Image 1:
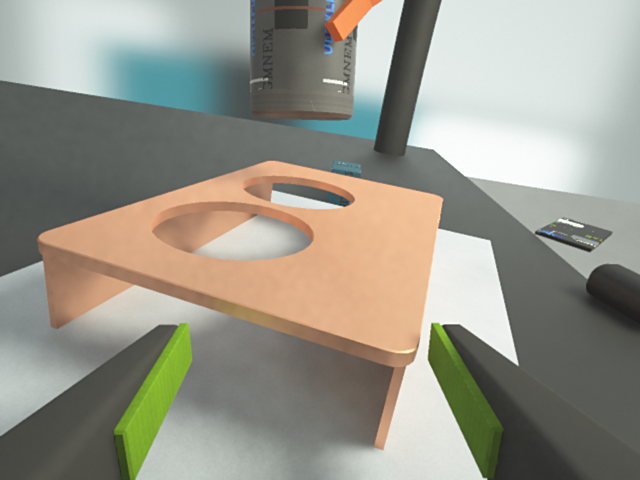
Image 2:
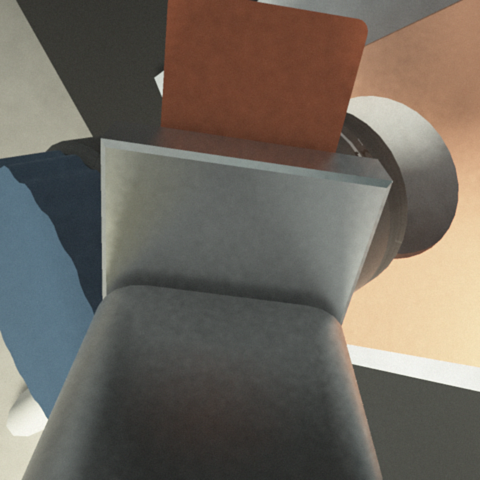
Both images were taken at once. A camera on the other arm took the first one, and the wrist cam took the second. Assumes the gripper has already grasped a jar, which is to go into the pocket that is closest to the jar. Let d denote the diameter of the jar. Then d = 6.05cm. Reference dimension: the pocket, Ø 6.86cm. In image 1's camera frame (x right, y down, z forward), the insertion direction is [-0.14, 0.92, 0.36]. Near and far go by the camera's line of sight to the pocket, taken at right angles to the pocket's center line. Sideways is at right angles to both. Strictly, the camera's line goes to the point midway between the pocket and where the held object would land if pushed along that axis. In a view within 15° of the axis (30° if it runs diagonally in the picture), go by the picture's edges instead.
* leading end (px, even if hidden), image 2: (321,200)
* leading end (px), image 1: (301,117)
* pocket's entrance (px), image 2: (371,182)
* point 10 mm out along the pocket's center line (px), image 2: (357,191)
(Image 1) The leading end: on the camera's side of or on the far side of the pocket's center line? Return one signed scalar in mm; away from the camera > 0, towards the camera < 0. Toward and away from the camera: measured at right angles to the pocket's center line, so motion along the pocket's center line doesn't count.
12
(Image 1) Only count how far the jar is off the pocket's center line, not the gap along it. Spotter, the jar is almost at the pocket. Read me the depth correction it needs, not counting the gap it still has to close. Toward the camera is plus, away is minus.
+12 mm
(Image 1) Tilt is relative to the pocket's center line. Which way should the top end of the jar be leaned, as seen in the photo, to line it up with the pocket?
Right
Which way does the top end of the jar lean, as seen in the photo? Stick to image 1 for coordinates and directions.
Left
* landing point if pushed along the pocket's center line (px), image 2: (387,160)
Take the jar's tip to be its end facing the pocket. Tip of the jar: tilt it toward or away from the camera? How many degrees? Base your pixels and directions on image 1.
Away, 8°
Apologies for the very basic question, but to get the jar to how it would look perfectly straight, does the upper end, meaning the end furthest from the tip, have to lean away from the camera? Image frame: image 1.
No
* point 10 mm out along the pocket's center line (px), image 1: (301,174)
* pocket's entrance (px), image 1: (299,190)
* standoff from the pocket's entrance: 41 mm
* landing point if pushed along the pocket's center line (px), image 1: (293,184)
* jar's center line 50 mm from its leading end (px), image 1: (304,25)
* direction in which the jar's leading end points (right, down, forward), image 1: [-0.04, 0.97, 0.24]
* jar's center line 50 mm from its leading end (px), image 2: (210,243)
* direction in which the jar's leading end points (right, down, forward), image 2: [0.70, -0.28, 0.66]
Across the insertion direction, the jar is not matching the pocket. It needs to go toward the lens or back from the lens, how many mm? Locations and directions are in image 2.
Back from the lens, 12 mm.
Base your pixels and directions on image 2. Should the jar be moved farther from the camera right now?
Yes
